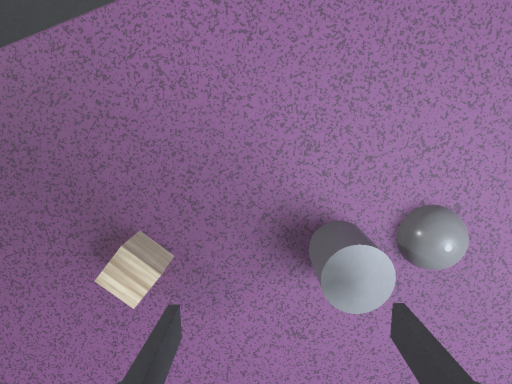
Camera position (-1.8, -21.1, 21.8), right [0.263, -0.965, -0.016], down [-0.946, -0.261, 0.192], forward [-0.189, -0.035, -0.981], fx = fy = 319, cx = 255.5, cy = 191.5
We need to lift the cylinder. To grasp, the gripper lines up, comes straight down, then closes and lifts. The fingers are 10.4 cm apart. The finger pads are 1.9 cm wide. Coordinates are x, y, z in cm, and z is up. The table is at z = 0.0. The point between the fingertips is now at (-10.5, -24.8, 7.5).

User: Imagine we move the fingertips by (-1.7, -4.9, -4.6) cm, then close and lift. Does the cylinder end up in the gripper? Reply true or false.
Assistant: false

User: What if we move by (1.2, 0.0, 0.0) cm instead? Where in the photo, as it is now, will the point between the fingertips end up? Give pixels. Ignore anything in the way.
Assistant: (292, 300)

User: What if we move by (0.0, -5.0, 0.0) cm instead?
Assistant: (381, 345)

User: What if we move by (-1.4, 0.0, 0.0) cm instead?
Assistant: (277, 344)

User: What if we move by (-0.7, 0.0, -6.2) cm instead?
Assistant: (275, 277)

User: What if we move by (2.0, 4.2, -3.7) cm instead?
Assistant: (222, 237)

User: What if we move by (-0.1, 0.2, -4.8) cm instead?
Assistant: (276, 278)
